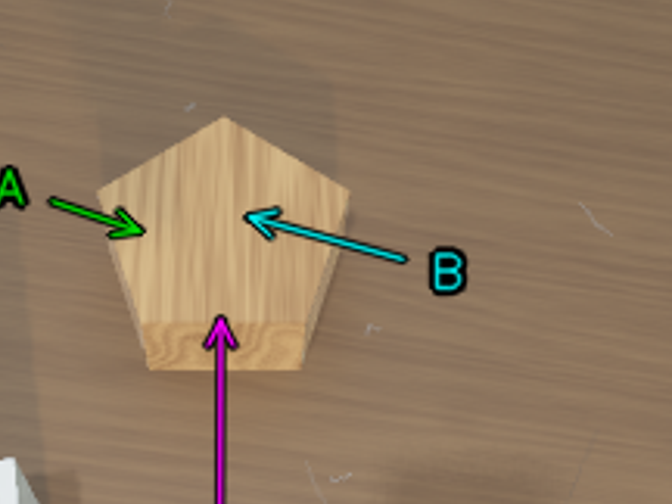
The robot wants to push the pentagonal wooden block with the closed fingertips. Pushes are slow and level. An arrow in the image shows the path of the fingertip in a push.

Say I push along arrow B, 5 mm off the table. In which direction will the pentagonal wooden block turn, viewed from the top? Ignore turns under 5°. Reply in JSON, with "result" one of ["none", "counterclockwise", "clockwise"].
{"result": "counterclockwise"}
